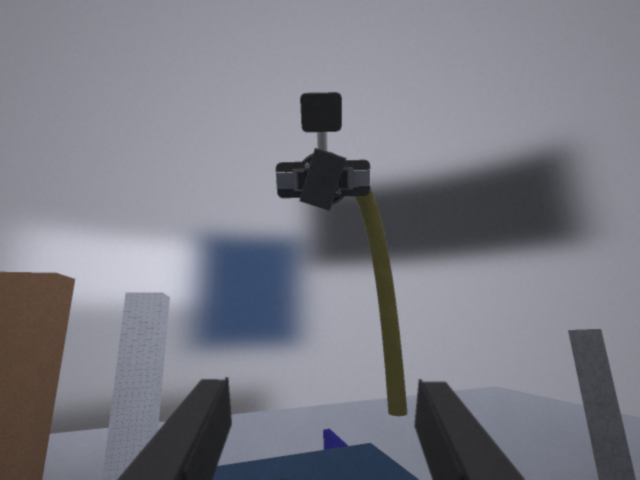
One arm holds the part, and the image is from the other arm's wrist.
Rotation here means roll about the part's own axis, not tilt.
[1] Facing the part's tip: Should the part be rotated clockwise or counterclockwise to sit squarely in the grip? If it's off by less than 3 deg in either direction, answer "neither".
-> Counterclockwise
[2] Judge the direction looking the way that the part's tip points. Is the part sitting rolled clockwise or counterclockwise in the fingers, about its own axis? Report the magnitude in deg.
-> 19 deg counterclockwise
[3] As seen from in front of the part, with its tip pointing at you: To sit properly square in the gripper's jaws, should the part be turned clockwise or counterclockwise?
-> Counterclockwise
